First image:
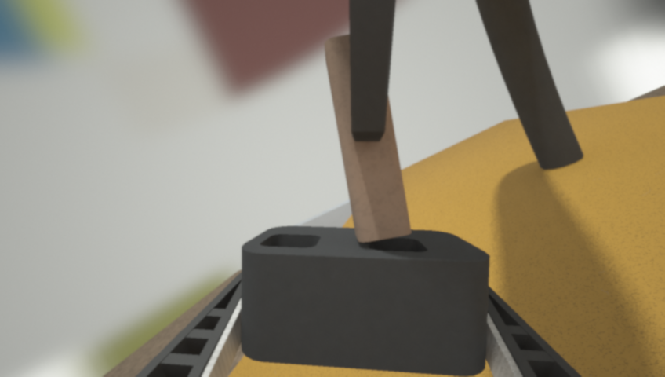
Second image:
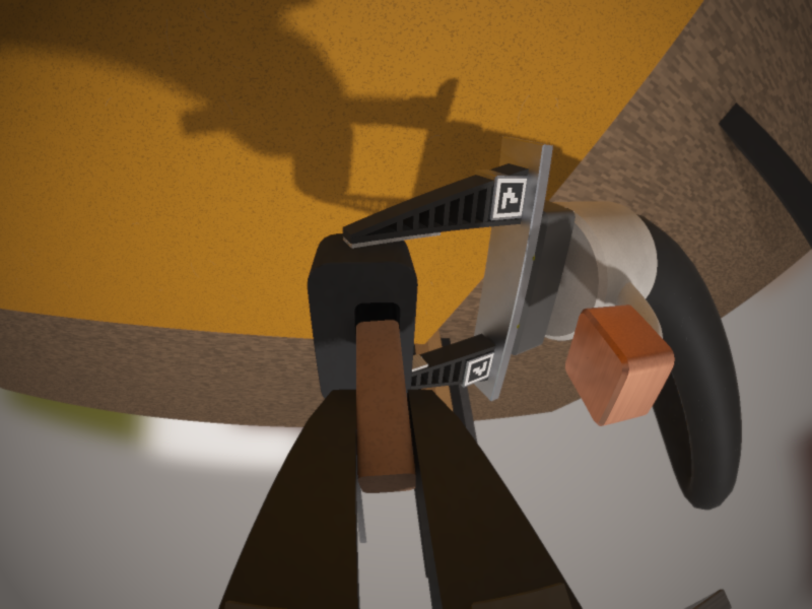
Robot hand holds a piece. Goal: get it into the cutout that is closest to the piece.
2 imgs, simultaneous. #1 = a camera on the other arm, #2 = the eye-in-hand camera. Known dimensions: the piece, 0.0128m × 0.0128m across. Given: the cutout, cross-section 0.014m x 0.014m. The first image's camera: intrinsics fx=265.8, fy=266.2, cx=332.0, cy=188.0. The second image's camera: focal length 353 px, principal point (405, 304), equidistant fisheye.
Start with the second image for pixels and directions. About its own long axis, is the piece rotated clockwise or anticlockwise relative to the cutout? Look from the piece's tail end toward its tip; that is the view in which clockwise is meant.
Anticlockwise
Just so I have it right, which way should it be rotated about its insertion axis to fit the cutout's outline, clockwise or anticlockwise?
Clockwise
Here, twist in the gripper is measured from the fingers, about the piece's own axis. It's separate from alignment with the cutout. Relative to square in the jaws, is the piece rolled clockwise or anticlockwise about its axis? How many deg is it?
Anticlockwise, 6°
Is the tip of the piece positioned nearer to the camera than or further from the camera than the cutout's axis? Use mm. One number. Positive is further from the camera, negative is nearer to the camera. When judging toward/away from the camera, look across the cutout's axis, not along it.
3.4
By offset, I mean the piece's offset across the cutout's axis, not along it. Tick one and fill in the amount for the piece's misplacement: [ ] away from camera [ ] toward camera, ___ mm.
Away from camera, 3.4 mm
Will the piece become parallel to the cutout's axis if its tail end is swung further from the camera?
No
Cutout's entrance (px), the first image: (394, 243)
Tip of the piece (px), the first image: (381, 233)
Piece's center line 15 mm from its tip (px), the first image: (371, 175)
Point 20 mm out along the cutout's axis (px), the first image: (396, 164)
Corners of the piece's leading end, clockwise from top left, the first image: (354, 232), (400, 225), (414, 233), (359, 243)
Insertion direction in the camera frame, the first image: [-0.02, 1.00, 0.04]
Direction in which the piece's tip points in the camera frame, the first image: [0.17, 0.99, 0.02]
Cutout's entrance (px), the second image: (377, 322)
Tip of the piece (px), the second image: (378, 335)
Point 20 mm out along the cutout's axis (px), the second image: (380, 364)
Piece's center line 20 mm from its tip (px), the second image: (381, 389)
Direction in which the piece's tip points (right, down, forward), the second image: [-0.09, -0.67, 0.74]
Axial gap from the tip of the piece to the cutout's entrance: 2.6 mm
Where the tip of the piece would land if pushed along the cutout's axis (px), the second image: (378, 330)
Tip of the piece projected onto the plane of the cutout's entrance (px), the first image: (381, 243)
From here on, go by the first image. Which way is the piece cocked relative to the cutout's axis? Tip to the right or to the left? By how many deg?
Right, 11°
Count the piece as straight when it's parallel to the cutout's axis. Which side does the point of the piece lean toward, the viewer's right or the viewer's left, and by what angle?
The viewer's right, 11°
